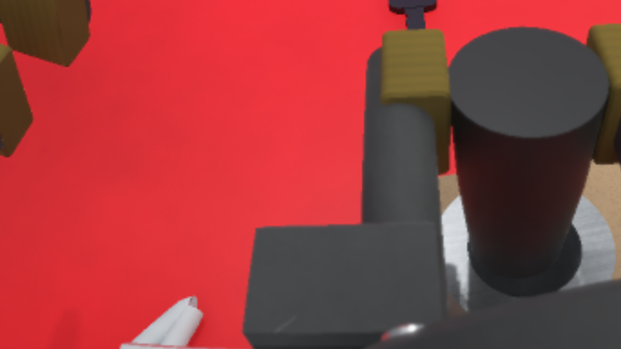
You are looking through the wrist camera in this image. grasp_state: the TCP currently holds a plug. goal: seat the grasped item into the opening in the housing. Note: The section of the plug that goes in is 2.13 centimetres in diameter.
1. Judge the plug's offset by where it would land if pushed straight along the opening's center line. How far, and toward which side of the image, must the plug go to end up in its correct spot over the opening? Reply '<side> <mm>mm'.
right 1.9mm

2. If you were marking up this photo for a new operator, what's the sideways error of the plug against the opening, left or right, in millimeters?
Left, 1.9 mm

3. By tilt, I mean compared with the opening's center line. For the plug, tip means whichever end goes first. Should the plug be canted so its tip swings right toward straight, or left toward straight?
Left

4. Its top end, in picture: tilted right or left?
left

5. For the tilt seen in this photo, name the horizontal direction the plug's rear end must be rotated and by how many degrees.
Right, 2.2°
